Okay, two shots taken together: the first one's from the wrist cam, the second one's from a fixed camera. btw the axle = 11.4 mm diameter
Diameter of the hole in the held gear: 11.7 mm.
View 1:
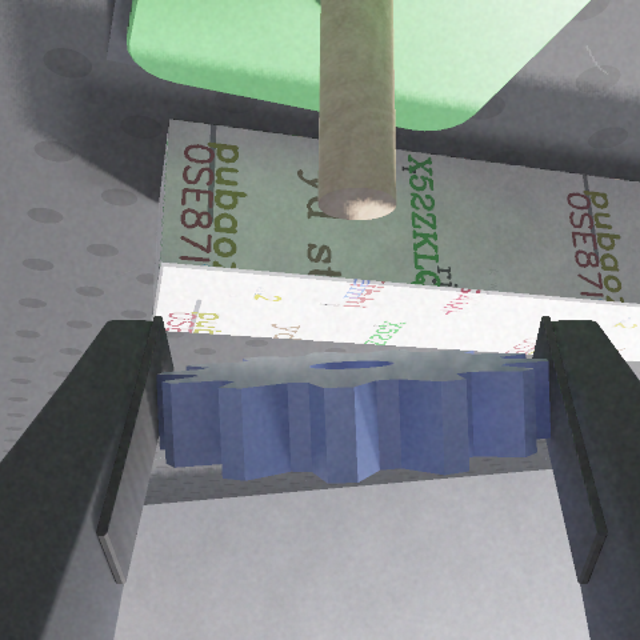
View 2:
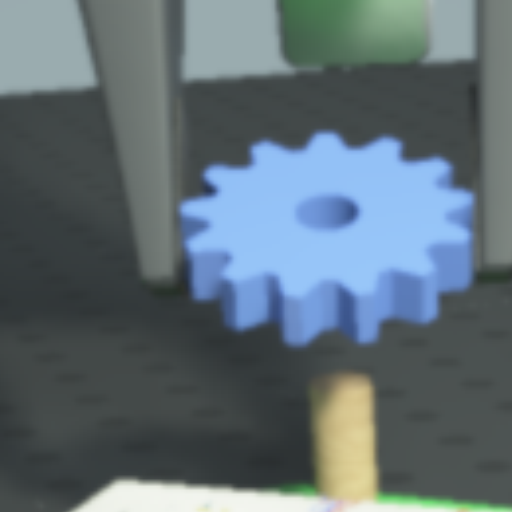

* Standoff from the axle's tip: 23.6 mm
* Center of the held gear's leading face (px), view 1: [351, 364]
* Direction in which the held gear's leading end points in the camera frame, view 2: [0.05, 0.74, 0.67]
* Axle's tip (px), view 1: [357, 204]
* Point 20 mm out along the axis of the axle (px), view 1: [357, 337]
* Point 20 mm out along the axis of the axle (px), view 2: [334, 277]

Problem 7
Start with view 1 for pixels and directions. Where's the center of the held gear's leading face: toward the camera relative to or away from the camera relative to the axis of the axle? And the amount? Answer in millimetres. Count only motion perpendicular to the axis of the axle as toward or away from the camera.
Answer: Away, 0.7 mm

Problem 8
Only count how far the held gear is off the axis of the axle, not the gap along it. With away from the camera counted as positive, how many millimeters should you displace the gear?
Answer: -0.7 mm

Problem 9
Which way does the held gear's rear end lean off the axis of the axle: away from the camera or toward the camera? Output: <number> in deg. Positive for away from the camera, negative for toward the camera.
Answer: 18
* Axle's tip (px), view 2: [340, 382]

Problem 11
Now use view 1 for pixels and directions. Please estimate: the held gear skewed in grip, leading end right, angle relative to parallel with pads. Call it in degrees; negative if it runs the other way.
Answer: -2
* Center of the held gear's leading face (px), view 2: [328, 259]

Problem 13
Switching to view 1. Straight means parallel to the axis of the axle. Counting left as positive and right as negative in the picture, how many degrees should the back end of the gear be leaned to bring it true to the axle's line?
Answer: 2°
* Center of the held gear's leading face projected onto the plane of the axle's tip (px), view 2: [335, 383]
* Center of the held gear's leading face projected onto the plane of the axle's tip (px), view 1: [351, 206]
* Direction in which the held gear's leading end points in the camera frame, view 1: [-0.04, -1.00, -0.03]
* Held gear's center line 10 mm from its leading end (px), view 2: [327, 213]

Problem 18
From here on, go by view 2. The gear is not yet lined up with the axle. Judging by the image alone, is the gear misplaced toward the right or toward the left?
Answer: Toward the left

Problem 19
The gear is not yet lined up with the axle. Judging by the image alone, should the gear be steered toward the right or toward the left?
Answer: Toward the right
